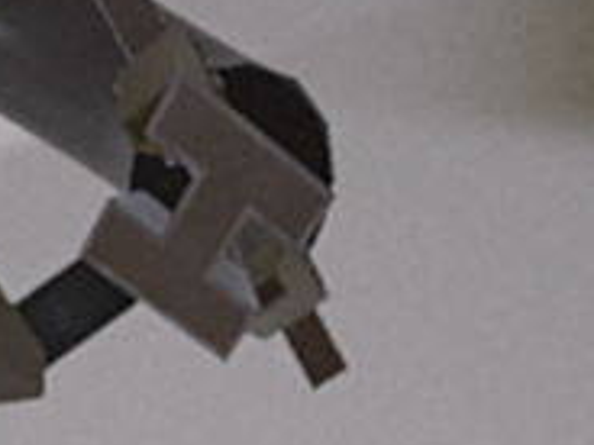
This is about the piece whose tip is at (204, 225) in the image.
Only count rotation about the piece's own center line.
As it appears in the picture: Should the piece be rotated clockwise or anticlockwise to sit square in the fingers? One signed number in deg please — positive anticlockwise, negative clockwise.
-23
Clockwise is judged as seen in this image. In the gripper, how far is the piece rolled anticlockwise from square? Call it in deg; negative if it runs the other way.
+23
